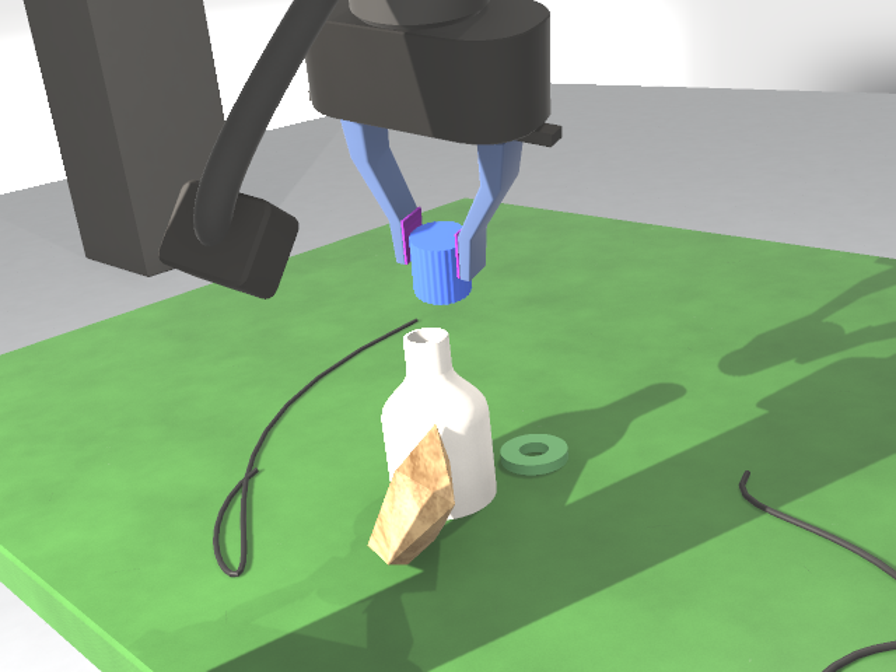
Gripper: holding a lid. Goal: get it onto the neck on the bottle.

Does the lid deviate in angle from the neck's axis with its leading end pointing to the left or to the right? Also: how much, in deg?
1° left
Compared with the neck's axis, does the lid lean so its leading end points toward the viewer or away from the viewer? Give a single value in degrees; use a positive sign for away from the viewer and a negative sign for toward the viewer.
14
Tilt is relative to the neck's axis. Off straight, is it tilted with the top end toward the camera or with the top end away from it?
Top toward
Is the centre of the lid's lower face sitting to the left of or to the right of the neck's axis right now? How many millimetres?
11.3 mm right
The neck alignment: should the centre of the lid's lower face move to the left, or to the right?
Left
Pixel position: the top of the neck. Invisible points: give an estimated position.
x=425, y=335
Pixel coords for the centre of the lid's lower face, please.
x=443, y=288
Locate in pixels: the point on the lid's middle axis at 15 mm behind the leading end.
x=441, y=262
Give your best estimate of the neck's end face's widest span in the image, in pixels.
44
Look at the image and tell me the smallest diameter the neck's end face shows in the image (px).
16
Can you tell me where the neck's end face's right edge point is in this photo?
x=447, y=333
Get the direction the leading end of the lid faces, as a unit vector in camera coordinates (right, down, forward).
[0.06, 0.81, 0.59]
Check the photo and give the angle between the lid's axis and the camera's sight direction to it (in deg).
57
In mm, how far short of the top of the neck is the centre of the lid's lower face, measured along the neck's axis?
23.4 mm
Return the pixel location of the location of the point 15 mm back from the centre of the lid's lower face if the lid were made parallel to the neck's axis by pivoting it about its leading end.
x=439, y=259
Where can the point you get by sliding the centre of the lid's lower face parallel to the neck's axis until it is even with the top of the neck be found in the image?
x=448, y=332
